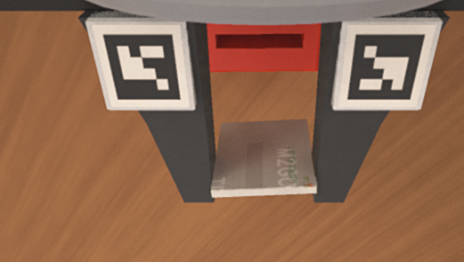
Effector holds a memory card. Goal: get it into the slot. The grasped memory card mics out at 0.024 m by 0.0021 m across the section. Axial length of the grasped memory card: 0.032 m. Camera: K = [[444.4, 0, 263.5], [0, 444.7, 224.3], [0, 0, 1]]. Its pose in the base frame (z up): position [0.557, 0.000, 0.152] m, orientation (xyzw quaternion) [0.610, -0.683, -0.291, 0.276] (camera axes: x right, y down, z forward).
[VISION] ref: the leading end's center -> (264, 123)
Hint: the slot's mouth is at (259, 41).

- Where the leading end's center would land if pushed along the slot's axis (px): (262, 78)
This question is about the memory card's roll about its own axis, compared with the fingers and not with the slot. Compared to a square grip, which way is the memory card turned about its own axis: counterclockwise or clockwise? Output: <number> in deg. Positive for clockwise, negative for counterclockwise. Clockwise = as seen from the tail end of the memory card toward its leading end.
-3
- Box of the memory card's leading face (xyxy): [221, 118, 306, 129]
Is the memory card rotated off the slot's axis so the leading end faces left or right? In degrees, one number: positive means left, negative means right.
-1
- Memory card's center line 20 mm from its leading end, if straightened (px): (265, 170)
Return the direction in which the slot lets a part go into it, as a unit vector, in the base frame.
[0.00, 0.00, -1.00]
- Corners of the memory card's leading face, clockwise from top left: (221, 122), (306, 118), (306, 125), (221, 129)
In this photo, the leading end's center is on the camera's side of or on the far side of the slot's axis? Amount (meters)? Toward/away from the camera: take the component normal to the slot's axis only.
0.0122 m to the far side
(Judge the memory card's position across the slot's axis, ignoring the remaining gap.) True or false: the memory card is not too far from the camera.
False
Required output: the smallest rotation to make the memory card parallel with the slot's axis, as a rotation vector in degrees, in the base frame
[1, -7, 0]
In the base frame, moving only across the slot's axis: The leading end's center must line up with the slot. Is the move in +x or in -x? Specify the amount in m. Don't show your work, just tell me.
0.0122 m +x
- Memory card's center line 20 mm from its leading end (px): (264, 163)
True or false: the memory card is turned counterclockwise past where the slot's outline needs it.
True
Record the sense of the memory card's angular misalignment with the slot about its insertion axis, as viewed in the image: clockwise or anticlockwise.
anticlockwise
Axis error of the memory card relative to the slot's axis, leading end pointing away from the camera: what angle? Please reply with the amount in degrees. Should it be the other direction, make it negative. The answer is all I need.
+6
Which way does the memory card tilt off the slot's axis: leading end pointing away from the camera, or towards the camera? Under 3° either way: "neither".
Away
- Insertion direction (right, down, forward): [-0.02, -0.73, 0.68]
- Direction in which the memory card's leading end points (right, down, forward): [0.00, -0.65, 0.76]
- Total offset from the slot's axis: 0.0122 m
